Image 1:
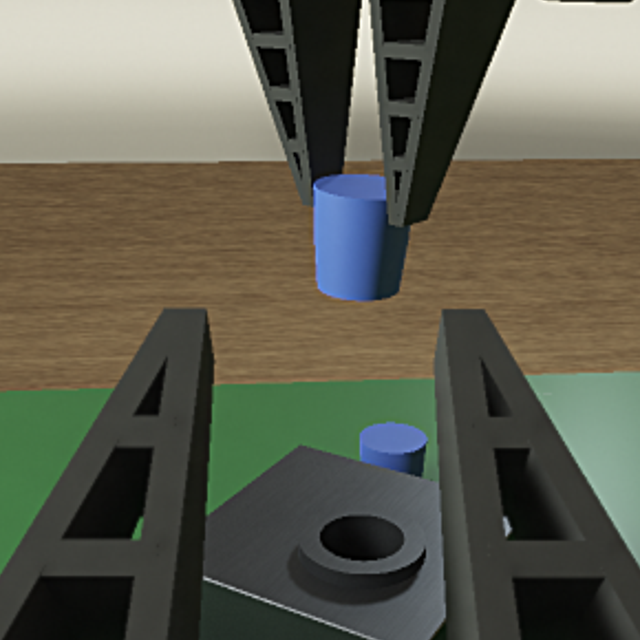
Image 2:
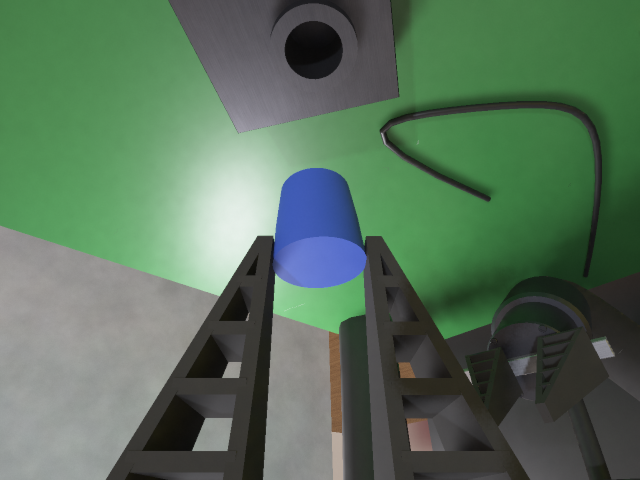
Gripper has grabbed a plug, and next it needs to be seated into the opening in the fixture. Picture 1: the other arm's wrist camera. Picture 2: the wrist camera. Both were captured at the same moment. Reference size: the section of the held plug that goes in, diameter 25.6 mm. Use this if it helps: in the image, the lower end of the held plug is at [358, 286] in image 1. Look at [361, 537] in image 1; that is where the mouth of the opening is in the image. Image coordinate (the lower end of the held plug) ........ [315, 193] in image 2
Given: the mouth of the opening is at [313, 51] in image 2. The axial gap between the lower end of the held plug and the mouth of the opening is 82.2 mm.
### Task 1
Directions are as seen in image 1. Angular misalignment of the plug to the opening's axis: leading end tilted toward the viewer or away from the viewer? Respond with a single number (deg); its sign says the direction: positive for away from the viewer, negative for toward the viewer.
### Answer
1
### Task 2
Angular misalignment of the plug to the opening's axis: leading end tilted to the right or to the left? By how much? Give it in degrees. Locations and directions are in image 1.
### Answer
Left, 2°
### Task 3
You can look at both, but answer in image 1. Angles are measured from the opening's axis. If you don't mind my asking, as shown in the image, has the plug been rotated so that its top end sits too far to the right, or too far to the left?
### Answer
Its top end sits 2° too far to the right.
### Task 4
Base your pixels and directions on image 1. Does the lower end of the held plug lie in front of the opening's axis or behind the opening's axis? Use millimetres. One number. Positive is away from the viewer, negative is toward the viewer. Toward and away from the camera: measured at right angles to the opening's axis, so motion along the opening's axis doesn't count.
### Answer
-3.5
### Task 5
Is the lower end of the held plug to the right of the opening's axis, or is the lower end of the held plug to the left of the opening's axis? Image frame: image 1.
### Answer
Left
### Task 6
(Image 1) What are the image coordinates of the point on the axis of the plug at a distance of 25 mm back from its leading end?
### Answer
[364, 198]
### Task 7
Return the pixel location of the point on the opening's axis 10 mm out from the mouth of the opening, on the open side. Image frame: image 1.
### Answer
[362, 508]
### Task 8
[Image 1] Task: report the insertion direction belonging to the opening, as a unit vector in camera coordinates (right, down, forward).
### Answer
[-0.01, 0.94, 0.35]
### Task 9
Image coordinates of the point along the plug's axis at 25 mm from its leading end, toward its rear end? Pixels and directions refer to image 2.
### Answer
[319, 255]
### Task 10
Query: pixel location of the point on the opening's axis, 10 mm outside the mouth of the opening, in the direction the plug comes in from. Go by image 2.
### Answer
[313, 63]
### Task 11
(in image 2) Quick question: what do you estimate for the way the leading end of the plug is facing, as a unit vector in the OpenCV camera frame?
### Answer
[-0.06, -0.81, 0.59]
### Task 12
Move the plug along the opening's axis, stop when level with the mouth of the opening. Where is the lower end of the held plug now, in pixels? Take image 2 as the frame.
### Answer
[314, 62]
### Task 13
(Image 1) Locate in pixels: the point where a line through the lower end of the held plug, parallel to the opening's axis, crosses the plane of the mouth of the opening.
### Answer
[351, 543]
